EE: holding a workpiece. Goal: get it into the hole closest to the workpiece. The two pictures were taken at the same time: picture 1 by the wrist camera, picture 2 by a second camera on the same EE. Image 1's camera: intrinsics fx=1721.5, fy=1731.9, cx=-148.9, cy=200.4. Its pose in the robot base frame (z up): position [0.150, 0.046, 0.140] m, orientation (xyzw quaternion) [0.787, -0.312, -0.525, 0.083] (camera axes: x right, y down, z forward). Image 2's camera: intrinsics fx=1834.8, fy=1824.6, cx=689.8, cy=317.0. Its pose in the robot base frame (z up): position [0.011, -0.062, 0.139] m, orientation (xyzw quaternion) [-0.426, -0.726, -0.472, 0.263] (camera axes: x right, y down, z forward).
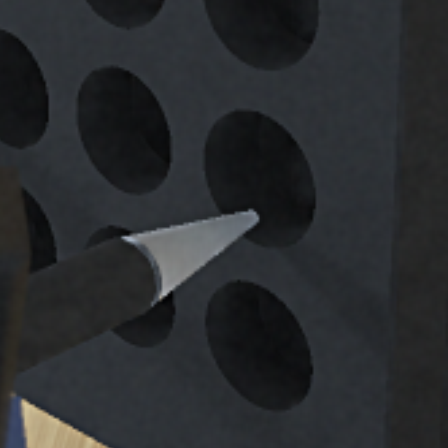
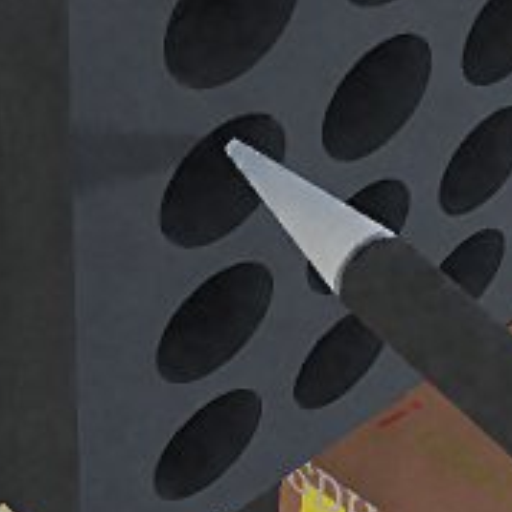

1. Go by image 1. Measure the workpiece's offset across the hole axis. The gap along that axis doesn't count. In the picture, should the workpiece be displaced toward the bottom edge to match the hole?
No
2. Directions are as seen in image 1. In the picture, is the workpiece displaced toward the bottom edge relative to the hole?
Yes
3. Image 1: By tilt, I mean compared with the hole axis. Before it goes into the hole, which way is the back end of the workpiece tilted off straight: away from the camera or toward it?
The back end is tilted 3° toward the camera.
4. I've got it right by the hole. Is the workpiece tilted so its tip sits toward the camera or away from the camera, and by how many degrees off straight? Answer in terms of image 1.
Tip away from the camera, 3°
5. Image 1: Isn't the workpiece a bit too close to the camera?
No
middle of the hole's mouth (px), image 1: (257, 179)
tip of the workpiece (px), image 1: (252, 217)
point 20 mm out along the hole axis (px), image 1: (95, 254)
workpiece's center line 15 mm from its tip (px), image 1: (138, 270)
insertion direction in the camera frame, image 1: [0.80, -0.32, 0.51]
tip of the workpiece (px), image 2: (232, 145)
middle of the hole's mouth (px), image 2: (224, 181)
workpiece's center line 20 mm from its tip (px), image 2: (404, 298)
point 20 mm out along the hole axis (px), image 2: (400, 323)
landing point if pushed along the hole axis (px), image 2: (230, 144)
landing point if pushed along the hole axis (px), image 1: (254, 216)
